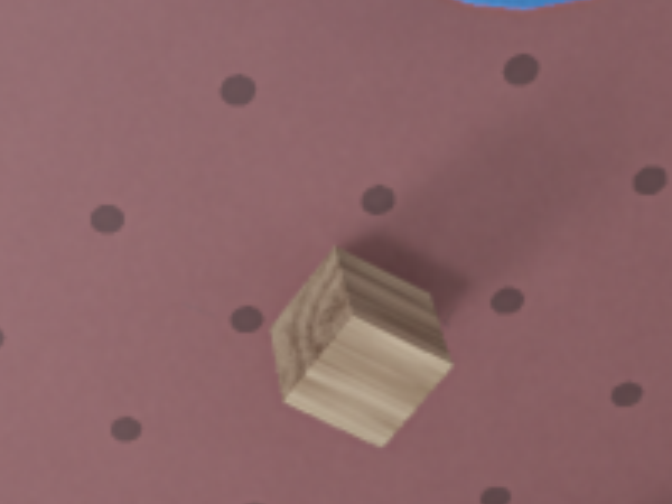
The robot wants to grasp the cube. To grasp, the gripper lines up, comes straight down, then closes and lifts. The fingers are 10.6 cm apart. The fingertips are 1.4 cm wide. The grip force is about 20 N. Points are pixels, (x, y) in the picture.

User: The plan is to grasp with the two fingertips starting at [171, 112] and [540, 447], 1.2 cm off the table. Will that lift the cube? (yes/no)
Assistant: yes
